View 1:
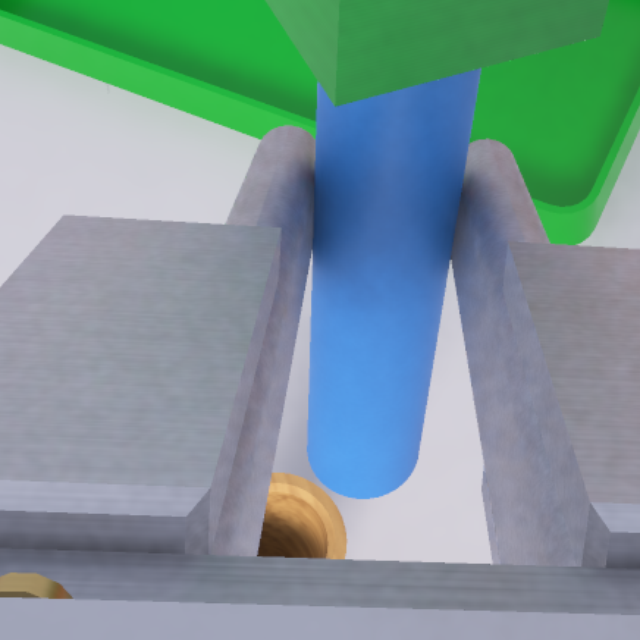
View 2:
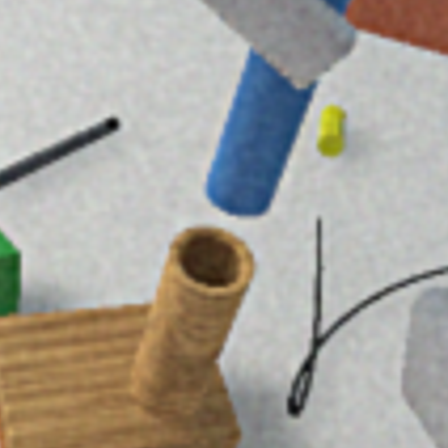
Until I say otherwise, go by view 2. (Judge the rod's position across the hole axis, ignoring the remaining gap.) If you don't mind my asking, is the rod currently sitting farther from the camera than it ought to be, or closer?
closer
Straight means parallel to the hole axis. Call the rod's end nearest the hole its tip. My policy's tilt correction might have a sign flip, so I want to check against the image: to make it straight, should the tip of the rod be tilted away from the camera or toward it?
The tip should be tilted away from the camera.
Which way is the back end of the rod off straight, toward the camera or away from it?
Away from the camera, by 10°.
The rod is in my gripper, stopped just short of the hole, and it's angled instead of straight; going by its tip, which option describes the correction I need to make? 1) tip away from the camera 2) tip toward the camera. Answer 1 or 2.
1
